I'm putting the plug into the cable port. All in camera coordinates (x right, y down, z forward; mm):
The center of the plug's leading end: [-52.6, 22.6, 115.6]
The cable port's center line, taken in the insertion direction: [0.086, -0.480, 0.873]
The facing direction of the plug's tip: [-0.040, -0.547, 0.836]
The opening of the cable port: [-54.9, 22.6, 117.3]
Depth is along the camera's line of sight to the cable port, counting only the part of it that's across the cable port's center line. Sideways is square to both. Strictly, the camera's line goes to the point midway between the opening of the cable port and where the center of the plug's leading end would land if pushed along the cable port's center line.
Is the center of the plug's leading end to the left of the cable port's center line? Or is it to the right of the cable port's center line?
Right
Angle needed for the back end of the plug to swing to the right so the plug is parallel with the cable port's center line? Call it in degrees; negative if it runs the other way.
-8
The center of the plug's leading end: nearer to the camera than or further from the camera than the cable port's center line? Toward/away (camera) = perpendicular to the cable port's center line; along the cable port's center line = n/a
Nearer
